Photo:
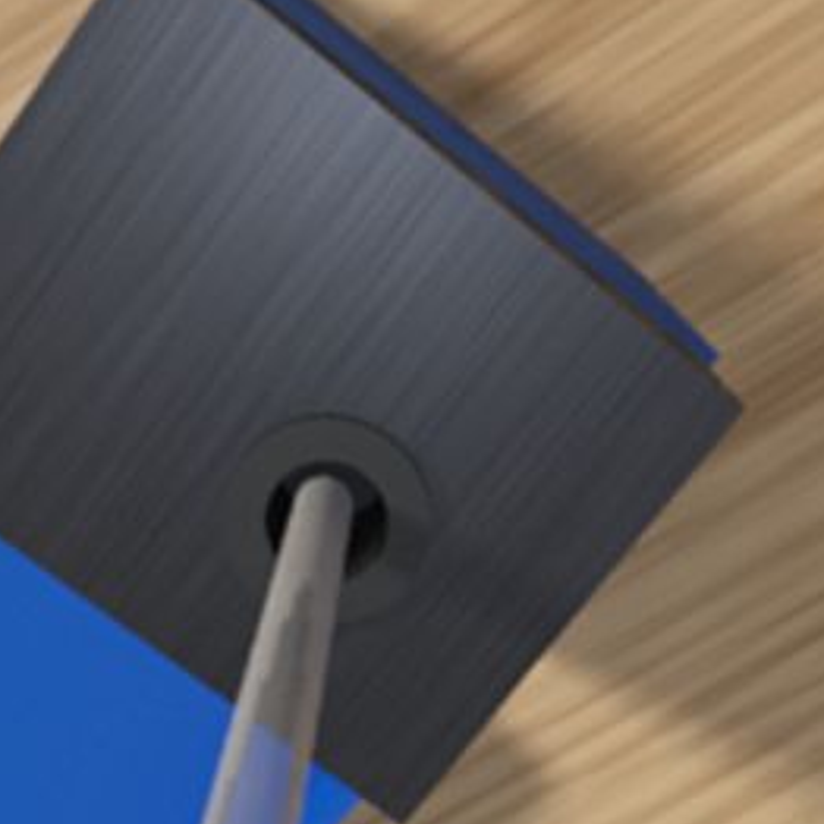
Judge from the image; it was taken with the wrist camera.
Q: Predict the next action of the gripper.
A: It's lined up and straight, so slide it straight in.
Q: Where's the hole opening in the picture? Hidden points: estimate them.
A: (326, 522)
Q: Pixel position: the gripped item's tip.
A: (324, 505)
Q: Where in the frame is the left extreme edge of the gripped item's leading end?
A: (296, 505)
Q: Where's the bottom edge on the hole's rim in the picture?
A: (328, 583)
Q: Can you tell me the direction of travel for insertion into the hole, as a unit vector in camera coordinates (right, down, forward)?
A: [-0.03, -0.38, 0.92]
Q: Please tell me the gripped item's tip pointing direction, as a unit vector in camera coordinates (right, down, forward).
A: [-0.01, -0.38, 0.92]
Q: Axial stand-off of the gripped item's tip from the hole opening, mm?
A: Can't tell exactly when looking along the axis: roughly 0 to 14 mm. A side view would help.
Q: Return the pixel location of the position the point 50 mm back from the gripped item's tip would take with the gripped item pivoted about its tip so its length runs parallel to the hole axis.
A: (305, 649)
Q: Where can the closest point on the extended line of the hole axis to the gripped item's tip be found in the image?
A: (326, 523)
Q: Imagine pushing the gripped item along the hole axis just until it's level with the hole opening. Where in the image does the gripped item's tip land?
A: (324, 504)
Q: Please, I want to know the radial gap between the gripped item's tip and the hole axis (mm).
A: 1.8 mm
